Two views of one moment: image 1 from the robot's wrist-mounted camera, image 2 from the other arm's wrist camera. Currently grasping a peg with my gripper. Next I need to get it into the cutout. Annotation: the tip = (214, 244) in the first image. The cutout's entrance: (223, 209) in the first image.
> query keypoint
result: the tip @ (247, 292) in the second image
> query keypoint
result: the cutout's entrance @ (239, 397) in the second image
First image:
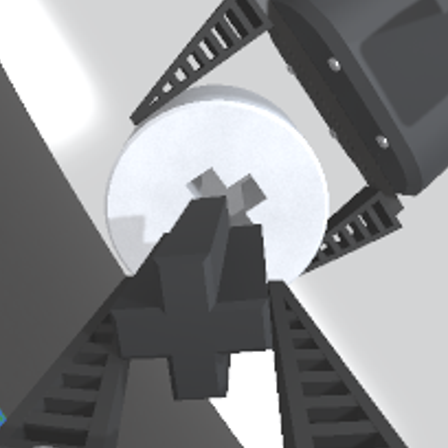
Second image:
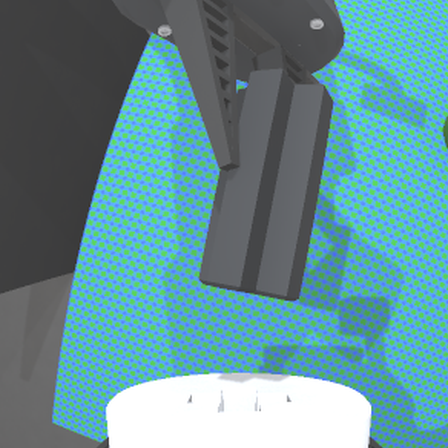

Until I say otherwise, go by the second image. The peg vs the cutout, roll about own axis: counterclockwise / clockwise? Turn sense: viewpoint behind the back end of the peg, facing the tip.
Clockwise
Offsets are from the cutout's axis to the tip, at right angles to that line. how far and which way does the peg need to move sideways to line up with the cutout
2.3 mm left
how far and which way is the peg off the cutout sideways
2.3 mm right
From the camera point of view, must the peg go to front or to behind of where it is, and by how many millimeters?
To front, 2.1 mm
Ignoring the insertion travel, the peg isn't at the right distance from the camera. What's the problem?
It's too far from the camera.
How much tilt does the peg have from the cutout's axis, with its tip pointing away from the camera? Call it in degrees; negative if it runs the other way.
3
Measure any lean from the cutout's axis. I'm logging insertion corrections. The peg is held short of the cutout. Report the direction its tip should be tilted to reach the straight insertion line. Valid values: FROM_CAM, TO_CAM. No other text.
TO_CAM
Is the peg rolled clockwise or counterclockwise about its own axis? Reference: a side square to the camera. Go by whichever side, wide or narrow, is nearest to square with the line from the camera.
Clockwise
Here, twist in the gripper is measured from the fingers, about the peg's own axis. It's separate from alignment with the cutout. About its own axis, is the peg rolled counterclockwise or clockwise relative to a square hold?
Counterclockwise
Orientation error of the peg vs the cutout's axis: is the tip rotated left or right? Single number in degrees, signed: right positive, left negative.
-11
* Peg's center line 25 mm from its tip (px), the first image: (207, 269)
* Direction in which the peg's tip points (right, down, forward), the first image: [0.07, -0.08, 0.99]
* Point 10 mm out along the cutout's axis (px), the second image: (239, 363)
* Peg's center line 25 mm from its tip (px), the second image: (263, 208)
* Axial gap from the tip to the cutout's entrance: 30.4 mm
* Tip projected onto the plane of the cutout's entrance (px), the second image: (247, 396)
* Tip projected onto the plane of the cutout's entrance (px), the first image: (214, 207)
